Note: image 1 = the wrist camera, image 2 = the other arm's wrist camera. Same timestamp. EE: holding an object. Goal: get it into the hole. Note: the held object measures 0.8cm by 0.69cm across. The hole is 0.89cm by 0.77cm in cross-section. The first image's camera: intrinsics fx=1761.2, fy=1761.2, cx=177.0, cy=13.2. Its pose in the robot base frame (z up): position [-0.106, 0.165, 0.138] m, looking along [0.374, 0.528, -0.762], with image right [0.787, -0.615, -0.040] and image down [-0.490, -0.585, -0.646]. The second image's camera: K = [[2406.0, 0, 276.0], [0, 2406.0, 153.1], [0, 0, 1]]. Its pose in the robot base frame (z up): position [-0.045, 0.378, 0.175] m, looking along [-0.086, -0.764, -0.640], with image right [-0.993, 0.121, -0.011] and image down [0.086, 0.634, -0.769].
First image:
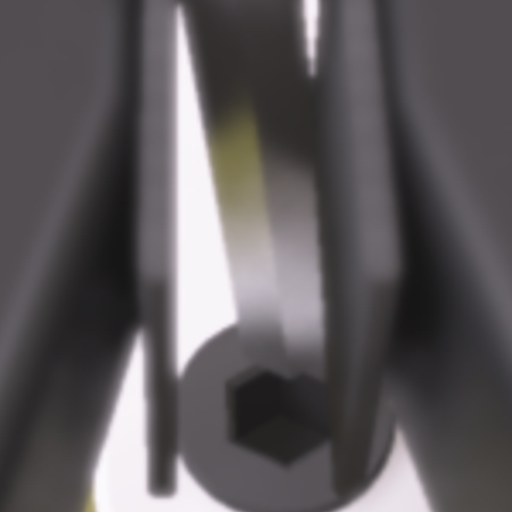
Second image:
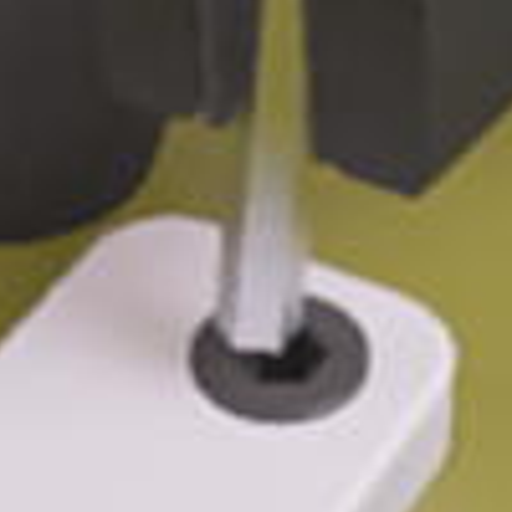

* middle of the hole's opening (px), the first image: (283, 408)
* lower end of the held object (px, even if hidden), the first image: (288, 334)
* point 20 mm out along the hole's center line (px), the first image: (285, 270)
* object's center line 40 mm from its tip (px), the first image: (245, 15)
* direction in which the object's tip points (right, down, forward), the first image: [0.11, 0.61, 0.78]
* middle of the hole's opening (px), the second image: (279, 349)
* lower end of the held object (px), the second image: (256, 325)
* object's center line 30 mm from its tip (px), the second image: (280, 71)
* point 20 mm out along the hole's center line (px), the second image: (277, 190)
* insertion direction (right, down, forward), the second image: [0.01, 0.77, 0.64]
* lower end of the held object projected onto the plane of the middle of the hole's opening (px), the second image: (257, 368)
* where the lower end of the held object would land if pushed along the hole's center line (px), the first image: (288, 370)
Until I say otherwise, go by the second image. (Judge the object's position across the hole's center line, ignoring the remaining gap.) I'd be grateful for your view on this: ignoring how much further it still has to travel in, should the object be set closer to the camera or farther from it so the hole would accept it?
farther
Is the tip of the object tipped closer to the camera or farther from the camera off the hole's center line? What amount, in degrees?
farther, 0.1 degrees
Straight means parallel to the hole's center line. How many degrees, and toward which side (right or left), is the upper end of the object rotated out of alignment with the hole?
4.8° to the right
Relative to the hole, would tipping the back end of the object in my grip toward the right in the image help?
No
